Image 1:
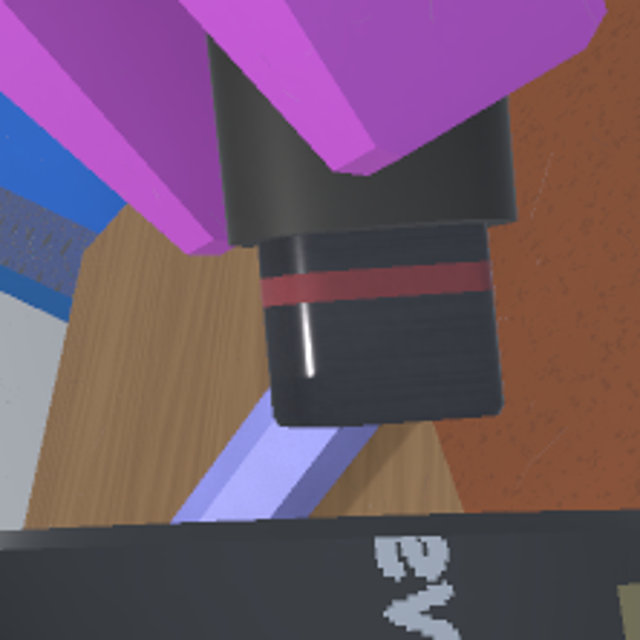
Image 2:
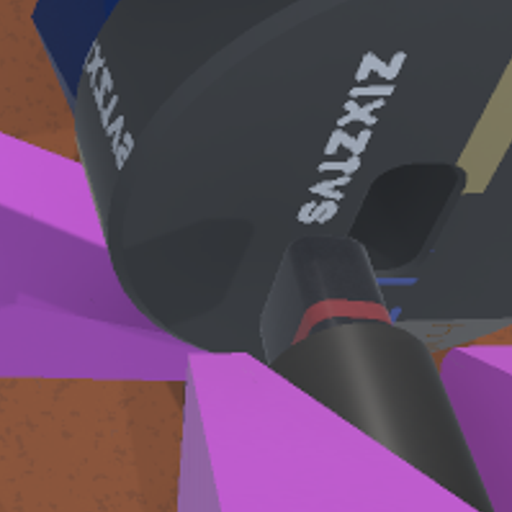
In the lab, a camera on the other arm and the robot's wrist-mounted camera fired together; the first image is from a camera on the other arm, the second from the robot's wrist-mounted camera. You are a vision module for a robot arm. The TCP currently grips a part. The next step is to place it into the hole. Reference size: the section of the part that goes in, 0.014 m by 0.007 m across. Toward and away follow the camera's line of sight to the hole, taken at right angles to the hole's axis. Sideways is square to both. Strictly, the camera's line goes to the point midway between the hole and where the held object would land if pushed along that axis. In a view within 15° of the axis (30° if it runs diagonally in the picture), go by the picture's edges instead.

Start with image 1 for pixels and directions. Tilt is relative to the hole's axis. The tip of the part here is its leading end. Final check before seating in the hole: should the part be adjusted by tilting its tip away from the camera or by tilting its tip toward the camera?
It should be adjusted by tilting its tip 8° toward the camera.
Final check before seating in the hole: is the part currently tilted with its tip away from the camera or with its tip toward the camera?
It is tilted with its tip 8° away from the camera.
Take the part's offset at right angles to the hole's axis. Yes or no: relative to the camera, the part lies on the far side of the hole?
No
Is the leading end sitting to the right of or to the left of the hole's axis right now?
right
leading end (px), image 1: [386, 420]
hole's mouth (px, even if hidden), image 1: [305, 527]
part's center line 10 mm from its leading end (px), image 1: [373, 273]
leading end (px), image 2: [309, 286]
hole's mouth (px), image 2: [398, 223]
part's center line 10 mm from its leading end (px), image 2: [334, 369]
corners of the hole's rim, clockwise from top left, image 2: [382, 168], [470, 166], [412, 273], [332, 275]
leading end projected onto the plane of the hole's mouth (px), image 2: [285, 233]
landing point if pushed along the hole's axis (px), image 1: [399, 521]
